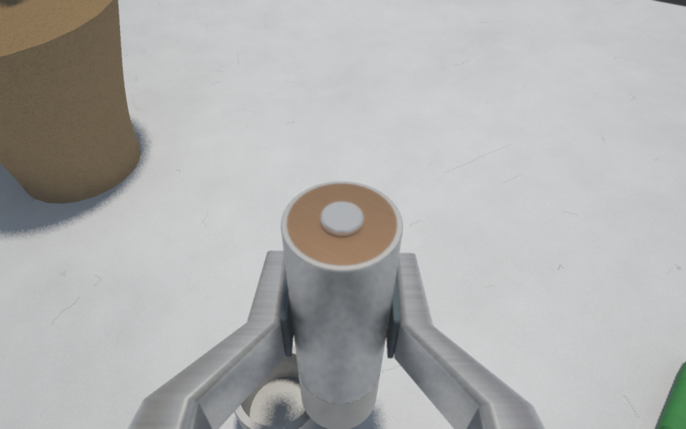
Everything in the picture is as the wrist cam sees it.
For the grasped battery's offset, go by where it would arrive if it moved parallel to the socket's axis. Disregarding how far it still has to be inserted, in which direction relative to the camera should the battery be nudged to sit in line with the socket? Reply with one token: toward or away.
away

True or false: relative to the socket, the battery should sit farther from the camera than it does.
True

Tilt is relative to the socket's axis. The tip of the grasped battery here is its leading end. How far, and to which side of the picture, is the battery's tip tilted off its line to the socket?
3° to the left

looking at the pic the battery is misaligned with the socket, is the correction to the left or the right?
to the left

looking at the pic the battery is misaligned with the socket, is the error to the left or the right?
to the right
